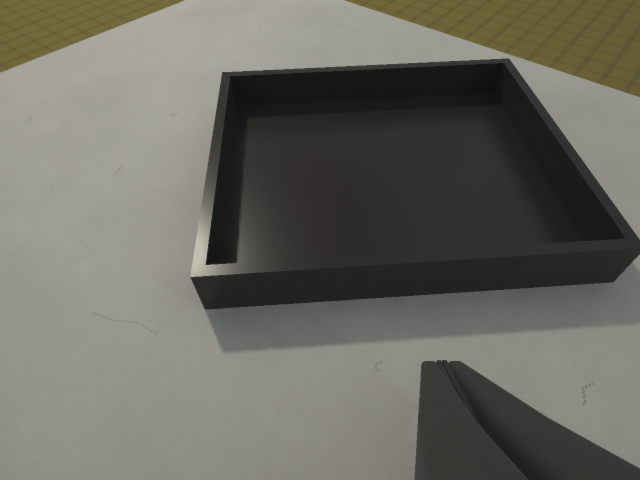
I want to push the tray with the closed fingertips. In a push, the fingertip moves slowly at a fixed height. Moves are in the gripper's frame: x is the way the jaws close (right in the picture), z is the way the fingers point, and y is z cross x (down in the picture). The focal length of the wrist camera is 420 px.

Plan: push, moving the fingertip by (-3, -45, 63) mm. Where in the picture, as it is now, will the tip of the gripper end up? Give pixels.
(393, 182)

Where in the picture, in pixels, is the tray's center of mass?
(384, 168)

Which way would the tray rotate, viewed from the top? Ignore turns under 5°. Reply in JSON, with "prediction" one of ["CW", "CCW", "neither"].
{"prediction": "neither"}

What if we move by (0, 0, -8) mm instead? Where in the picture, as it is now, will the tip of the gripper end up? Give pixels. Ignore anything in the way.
(448, 411)

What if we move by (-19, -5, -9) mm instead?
(366, 393)

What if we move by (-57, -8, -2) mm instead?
(213, 367)
